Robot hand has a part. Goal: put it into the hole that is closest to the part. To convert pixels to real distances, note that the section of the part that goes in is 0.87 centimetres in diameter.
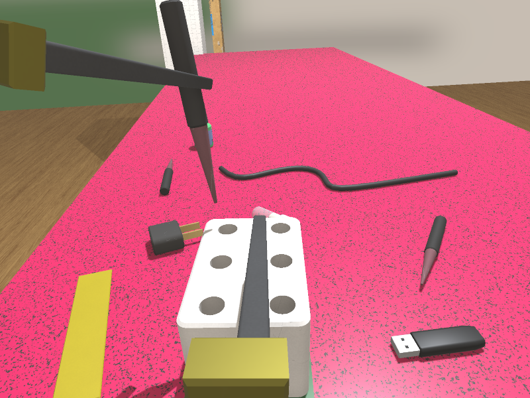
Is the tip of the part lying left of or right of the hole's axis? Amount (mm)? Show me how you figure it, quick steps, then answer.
Tip at (215, 202), hole at (227, 229)
Gap along the axis ≈ 13.3 mm
Pushed straight in, it lands at (218, 224)
Its miss has a component of 9.0 px left
Scale that way ≈ 1.9 px/mm
Offset = 9.0 / 1.9 = 4.7 mm
So: left, 4.7 mm

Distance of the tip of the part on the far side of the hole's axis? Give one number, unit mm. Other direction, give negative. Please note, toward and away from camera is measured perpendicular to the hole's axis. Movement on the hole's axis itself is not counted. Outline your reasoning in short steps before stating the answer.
Tip at (215, 202), hole at (227, 229)
Gap along the axis ≈ 13.3 mm
Pushed straight in, it lands at (218, 224)
Its miss has a component of 5.7 px farther from the camera
Scale that way ≈ 0.99 px/mm
Offset = 5.7 / 0.99 = 5.8 mm
So: +5.8

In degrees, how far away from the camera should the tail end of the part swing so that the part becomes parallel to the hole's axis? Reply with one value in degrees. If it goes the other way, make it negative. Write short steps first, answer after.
If it were straight, the part would be seen about 62° from end-on
It's seen about 71° from end-on
Its tail end leans 71 - 62 = 9° farther from the camera, so its tip points closer to the camera
So: -9

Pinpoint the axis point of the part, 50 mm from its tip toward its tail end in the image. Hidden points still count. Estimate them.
(193, 105)

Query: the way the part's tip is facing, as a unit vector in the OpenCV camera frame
[0.16, 0.93, 0.33]

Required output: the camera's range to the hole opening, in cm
19.8 cm

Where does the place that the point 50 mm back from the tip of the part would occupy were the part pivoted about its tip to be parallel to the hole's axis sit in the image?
(204, 106)
